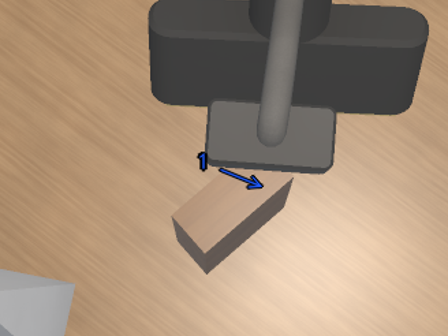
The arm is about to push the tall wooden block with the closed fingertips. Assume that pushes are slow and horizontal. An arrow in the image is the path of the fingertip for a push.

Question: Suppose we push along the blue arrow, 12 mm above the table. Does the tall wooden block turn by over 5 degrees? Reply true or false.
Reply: true
